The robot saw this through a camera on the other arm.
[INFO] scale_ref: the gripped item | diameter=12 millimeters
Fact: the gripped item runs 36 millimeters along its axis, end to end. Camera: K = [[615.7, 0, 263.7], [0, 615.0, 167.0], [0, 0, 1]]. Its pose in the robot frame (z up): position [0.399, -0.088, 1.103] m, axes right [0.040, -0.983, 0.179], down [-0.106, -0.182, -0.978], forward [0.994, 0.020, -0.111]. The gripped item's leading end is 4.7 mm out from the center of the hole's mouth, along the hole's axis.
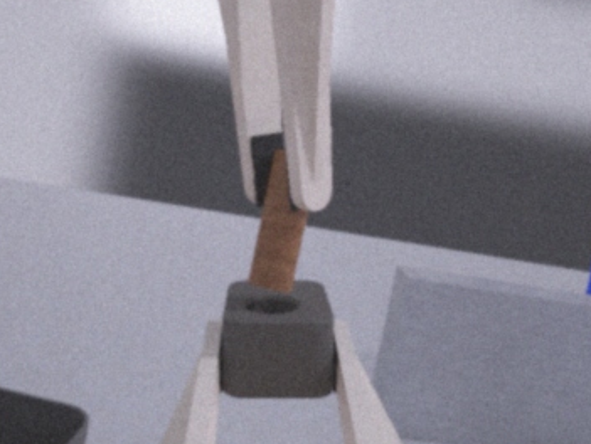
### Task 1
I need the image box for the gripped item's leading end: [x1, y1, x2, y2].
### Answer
[247, 281, 291, 292]
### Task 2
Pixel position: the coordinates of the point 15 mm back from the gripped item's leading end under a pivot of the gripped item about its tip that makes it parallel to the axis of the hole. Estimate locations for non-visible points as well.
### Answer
[269, 231]
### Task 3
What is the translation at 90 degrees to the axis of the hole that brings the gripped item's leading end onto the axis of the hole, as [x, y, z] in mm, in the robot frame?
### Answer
[0.0, -0.6, 0.1]
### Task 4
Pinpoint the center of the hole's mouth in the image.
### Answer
[271, 304]
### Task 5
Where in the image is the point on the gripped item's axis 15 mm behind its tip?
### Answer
[281, 231]
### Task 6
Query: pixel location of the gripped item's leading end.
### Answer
[269, 287]
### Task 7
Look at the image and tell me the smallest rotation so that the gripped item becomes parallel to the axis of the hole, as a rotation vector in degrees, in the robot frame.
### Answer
[-12, -11, 2]
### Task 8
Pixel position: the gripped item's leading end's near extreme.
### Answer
[270, 289]
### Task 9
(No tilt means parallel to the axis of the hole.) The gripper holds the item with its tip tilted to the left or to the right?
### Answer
The tip is tilted to the left.
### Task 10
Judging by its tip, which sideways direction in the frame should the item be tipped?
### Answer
Right
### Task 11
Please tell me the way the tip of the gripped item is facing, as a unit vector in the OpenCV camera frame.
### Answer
[-0.21, 0.97, -0.08]
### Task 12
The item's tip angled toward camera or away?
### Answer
toward
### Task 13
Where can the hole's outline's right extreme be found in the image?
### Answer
[297, 304]
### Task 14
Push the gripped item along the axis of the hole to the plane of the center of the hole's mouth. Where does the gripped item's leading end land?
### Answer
[269, 304]
